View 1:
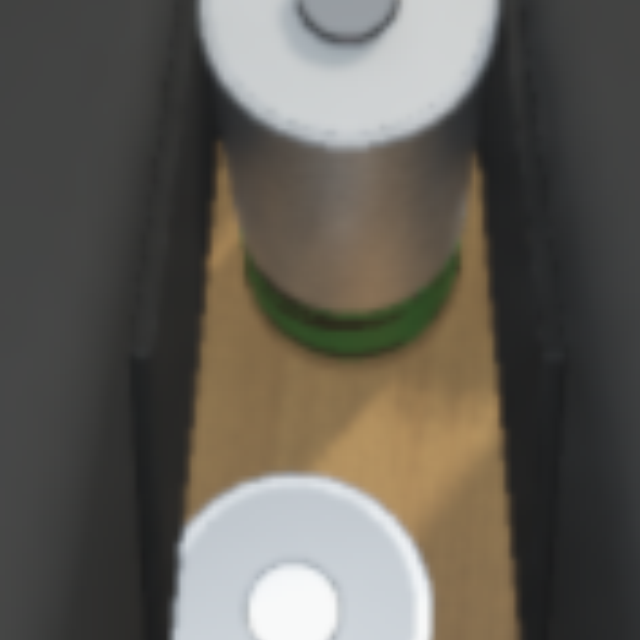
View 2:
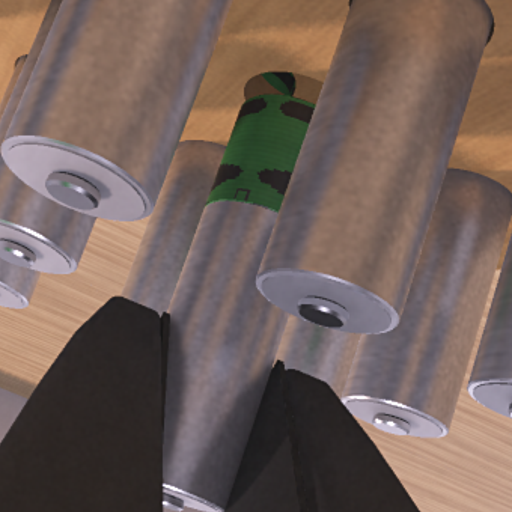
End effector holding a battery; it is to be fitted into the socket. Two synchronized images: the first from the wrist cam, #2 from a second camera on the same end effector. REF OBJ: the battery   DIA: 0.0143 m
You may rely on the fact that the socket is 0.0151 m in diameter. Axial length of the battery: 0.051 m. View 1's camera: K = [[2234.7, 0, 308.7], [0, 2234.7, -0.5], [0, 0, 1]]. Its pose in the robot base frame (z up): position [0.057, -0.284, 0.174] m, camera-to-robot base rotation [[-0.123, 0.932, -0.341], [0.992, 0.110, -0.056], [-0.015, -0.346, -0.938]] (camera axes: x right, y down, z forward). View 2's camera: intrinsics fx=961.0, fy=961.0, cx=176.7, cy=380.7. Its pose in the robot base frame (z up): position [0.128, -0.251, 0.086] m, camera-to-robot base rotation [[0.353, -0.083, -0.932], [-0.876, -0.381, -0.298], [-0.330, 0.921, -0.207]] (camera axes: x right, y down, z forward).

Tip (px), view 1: (351, 257)
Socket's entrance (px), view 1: (351, 263)
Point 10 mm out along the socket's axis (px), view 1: (352, 226)
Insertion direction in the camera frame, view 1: [0.01, 0.35, 0.94]
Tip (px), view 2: (293, 124)
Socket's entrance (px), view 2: (299, 107)
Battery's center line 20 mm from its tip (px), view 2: (245, 264)
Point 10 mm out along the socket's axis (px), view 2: (275, 175)
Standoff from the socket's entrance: 0.3 cm
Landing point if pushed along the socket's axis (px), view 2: (300, 106)
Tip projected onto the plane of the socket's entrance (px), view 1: (351, 266)
